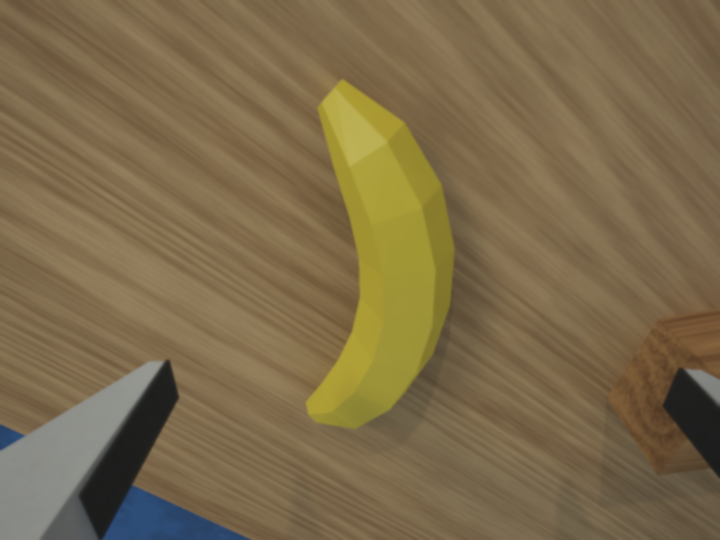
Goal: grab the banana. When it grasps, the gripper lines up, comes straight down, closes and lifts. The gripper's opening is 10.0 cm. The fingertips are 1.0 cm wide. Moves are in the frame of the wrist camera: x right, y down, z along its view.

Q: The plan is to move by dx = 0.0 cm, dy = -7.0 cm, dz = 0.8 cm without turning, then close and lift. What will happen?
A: The fingers miss it, and close on air.

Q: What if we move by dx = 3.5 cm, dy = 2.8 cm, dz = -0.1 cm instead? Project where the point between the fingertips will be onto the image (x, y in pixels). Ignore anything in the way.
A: [593, 522]

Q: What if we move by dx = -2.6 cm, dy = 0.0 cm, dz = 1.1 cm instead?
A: [298, 370]

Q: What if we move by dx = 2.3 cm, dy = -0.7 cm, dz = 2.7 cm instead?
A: [491, 328]

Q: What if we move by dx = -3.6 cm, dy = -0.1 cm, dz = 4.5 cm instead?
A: [280, 342]

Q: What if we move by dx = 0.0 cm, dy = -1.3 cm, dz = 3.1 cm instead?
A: [403, 306]

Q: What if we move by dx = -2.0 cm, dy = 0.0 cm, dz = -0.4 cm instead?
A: [319, 388]

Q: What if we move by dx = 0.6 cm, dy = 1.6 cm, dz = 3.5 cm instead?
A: [424, 405]
